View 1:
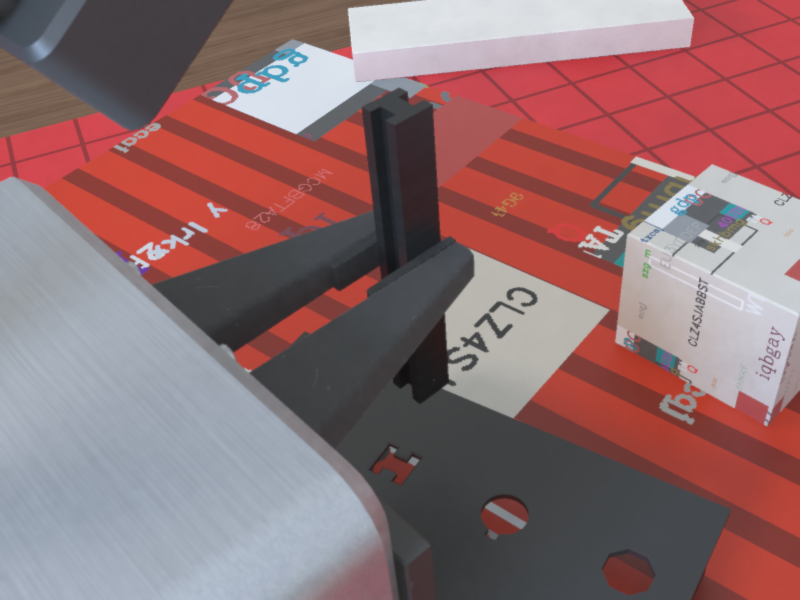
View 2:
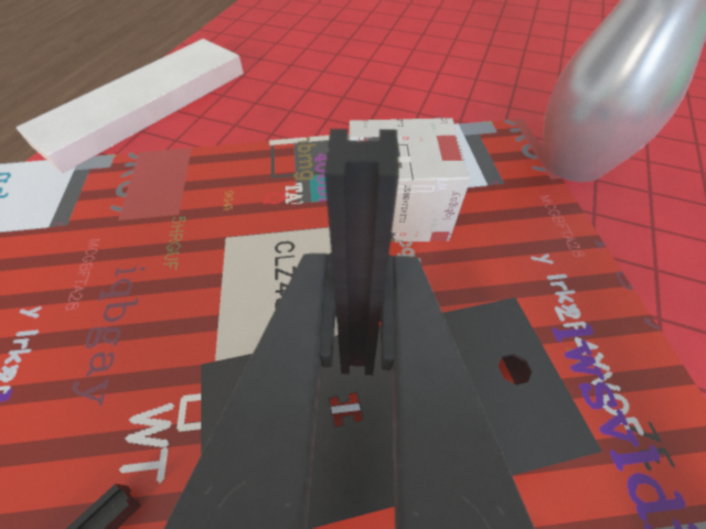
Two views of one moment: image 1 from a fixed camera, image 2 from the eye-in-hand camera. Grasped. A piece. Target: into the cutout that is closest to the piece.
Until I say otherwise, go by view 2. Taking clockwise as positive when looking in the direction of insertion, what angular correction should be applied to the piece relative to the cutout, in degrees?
-16°
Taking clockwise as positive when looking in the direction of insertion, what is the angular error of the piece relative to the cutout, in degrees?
16°
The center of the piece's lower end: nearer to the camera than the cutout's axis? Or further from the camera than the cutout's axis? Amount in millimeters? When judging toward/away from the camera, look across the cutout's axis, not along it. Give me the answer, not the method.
Further, 8.7 mm
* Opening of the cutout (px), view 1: (394, 462)
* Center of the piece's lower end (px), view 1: (421, 383)
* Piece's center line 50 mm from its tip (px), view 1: (408, 237)
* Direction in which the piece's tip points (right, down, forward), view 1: [0.07, 0.74, 0.67]
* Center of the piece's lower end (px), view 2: (357, 359)
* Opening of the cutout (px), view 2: (345, 408)
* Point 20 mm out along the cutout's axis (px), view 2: (345, 393)
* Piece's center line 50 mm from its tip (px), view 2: (359, 279)
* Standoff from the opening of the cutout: 29.4 mm
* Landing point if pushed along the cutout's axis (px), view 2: (356, 386)
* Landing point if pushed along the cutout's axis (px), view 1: (426, 452)
